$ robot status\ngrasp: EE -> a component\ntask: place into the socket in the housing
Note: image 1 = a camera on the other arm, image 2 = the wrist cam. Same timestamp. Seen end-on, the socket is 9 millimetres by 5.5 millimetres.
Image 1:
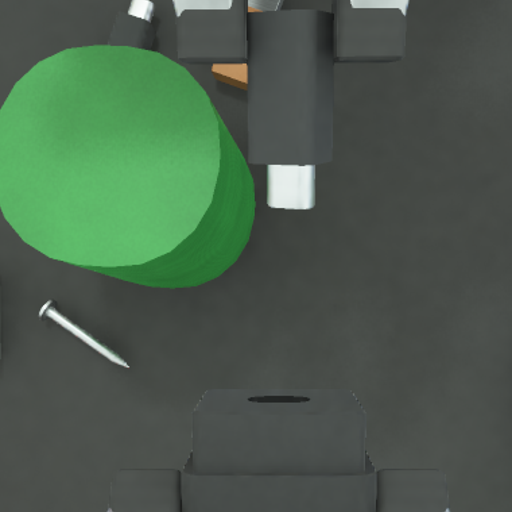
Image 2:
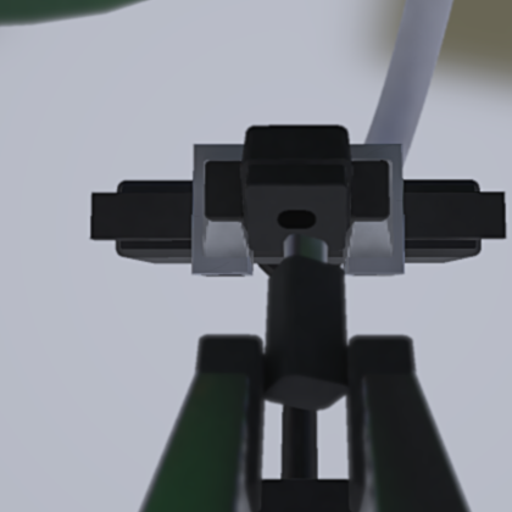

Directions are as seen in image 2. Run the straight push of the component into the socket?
No. Tilt the component's back end 14.3° closer to the camera, pivoting on its tip. Turn it 26.1° counterclockwise, as seen from its back end. Move the component 1.9 mm left and 16.3 mm farther from the camera. Then push it straight in.

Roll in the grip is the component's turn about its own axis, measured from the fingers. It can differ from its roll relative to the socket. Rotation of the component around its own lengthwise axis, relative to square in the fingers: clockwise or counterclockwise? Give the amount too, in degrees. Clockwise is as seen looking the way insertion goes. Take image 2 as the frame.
Clockwise, 26.1°

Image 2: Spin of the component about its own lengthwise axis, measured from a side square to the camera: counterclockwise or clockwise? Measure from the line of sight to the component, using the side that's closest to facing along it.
Clockwise
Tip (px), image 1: (291, 206)
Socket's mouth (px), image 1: (278, 399)
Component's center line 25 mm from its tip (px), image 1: (290, 37)
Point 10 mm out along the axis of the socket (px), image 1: (278, 328)
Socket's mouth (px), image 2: (296, 219)
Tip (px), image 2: (306, 243)
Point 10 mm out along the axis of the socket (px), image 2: (296, 247)
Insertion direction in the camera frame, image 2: [0.00, -0.62, 0.79]
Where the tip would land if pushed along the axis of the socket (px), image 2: (305, 158)
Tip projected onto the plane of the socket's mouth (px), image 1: (290, 382)

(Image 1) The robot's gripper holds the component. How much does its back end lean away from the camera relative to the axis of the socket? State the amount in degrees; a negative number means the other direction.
-14.3

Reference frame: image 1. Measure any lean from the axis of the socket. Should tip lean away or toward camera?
toward

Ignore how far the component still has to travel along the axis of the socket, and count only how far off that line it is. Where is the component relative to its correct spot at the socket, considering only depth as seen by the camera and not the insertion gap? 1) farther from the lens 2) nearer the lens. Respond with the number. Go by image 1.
1

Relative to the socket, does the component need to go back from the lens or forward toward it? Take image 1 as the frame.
Forward toward the lens, 16.3 mm.
